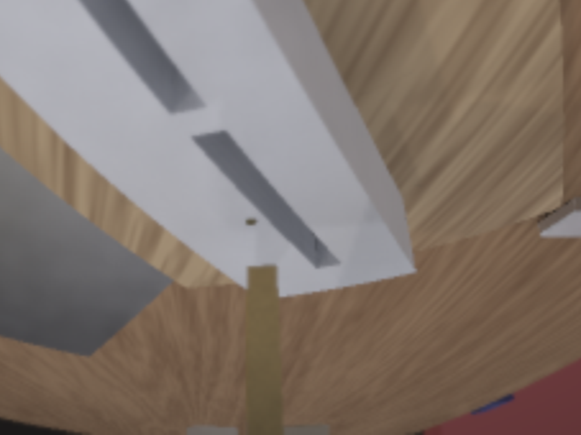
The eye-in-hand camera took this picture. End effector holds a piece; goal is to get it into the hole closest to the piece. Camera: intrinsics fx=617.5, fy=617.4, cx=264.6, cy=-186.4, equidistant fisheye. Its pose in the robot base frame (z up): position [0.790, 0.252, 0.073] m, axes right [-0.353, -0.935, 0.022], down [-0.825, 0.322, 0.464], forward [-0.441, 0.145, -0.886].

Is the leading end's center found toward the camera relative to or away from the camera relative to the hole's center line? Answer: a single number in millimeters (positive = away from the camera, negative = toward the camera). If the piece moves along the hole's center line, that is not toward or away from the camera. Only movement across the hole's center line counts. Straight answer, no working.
5.7
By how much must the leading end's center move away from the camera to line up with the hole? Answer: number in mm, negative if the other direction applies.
-5.7
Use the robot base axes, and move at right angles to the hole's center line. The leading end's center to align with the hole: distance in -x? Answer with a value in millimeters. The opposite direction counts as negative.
-3.9
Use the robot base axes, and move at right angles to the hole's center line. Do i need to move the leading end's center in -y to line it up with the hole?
Yes
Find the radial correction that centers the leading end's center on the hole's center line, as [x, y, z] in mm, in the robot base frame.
[3.9, -6.1, 0.0]
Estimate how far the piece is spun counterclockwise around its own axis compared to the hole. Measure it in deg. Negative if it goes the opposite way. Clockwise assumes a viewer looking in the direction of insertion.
-22.2
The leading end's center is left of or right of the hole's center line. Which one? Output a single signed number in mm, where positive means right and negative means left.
-4.4
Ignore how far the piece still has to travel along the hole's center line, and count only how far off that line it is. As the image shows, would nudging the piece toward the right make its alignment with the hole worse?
No
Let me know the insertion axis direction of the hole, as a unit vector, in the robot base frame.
[0.00, 0.00, -1.00]
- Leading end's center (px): [258, 321]
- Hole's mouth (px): [280, 215]
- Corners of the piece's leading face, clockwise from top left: [246, 264], [277, 264], [265, 354], [245, 354]
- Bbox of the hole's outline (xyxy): [189, 129, 342, 268]
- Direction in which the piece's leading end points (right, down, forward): [-0.02, -0.47, 0.89]
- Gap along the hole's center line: 18.5 mm
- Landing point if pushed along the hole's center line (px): [256, 229]
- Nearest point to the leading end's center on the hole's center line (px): [285, 311]
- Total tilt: 0.2°
